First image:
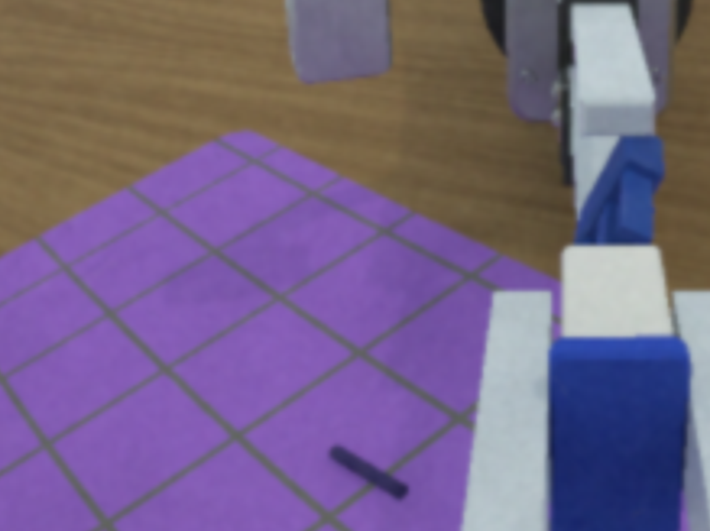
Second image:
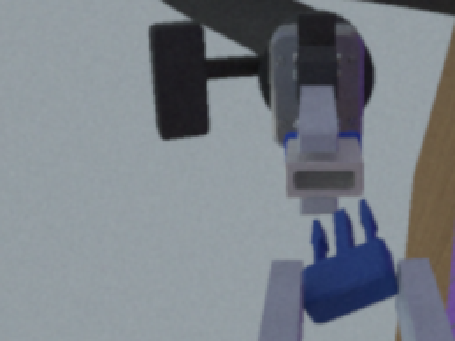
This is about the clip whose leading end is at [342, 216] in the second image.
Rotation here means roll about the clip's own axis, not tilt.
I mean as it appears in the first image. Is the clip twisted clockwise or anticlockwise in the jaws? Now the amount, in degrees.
Clockwise, 25°
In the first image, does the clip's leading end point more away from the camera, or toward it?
Toward
